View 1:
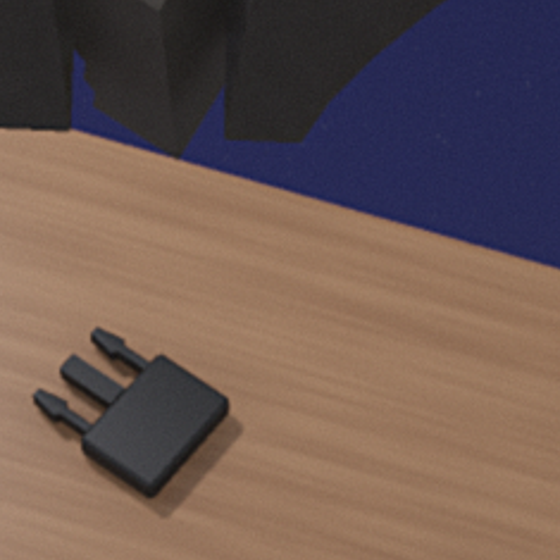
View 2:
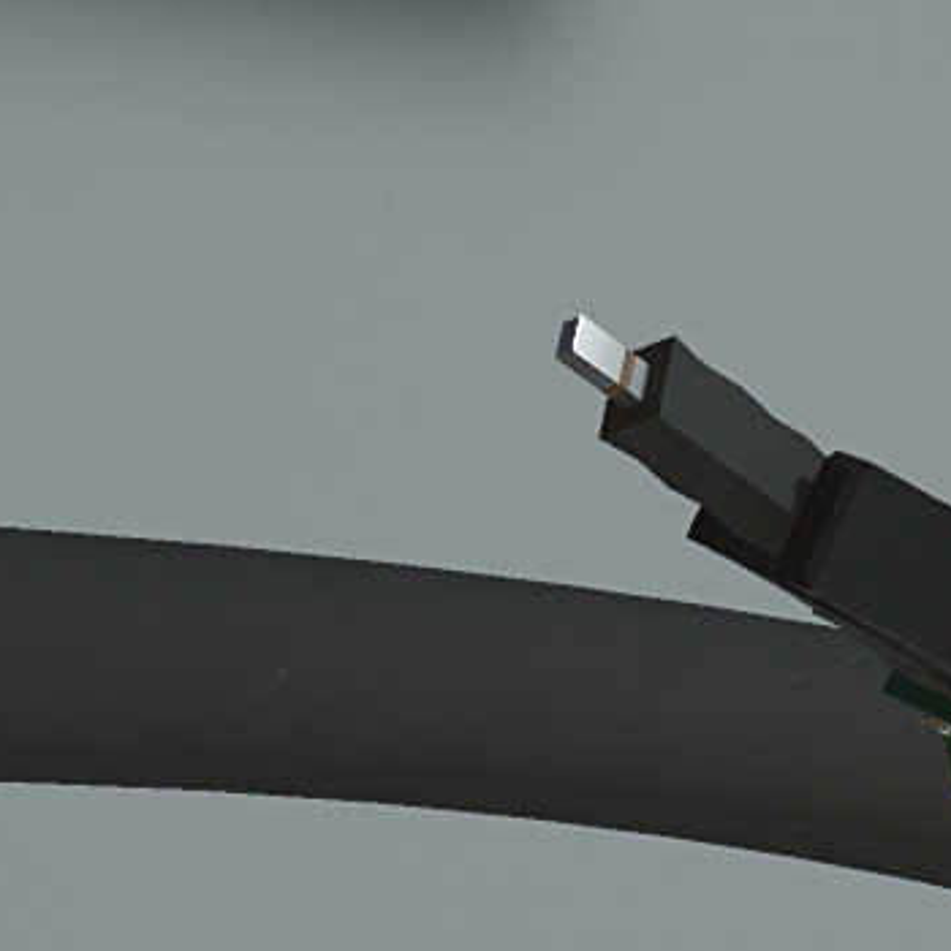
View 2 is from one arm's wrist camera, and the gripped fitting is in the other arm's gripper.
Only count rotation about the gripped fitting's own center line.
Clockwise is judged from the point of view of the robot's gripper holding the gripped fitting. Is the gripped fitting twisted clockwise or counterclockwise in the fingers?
Clockwise
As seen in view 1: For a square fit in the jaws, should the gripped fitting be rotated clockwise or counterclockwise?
Counterclockwise
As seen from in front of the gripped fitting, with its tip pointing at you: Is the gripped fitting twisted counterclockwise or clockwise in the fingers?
Counterclockwise
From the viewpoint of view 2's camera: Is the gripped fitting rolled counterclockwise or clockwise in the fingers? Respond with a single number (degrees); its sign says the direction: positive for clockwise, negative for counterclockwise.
-30
